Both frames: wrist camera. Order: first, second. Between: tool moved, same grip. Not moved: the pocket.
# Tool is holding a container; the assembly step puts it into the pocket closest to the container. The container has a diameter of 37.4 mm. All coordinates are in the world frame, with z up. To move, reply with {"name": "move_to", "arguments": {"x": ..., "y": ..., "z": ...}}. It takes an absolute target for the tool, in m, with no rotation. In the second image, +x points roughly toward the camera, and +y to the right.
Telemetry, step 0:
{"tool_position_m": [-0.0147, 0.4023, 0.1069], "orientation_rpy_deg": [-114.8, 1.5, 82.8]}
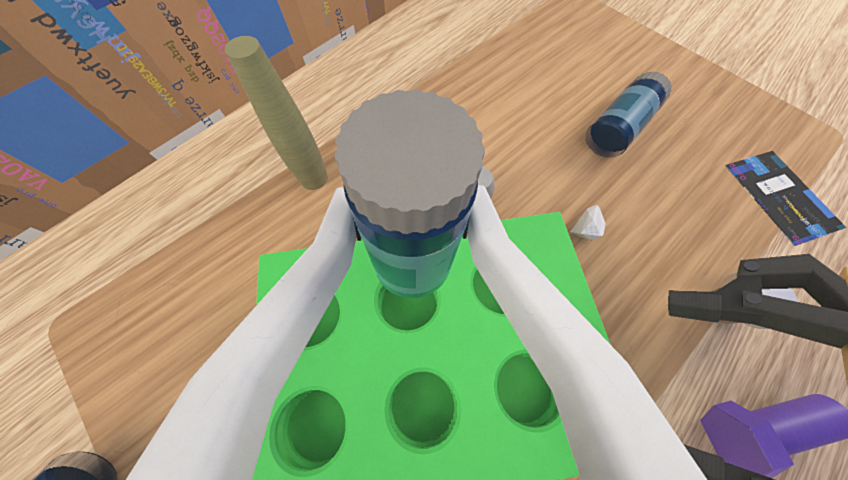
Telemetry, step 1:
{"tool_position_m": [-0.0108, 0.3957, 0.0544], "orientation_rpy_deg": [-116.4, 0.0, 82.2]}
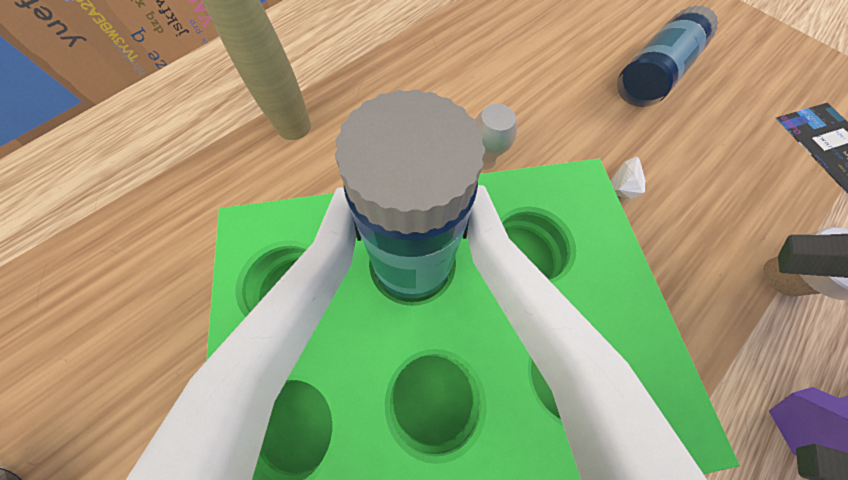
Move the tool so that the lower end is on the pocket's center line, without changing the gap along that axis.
{"name": "move_to", "arguments": {"x": -0.0108, "y": 0.3957, "z": 0.0544}}
